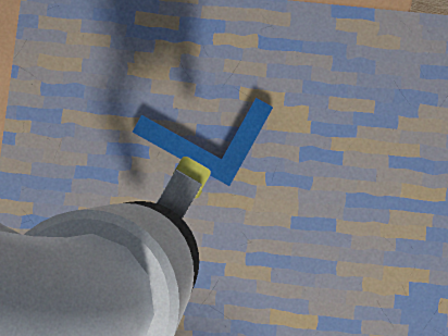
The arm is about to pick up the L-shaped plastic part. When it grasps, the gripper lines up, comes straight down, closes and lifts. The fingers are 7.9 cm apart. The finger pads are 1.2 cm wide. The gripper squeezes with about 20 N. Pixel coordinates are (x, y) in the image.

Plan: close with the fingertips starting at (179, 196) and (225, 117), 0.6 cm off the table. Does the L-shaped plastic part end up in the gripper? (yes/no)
yes
